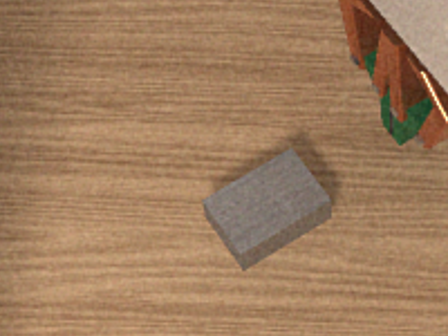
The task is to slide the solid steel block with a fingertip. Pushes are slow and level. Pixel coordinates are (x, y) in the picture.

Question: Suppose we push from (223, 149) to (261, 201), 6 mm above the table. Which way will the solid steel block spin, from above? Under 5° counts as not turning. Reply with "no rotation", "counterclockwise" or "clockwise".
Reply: no rotation
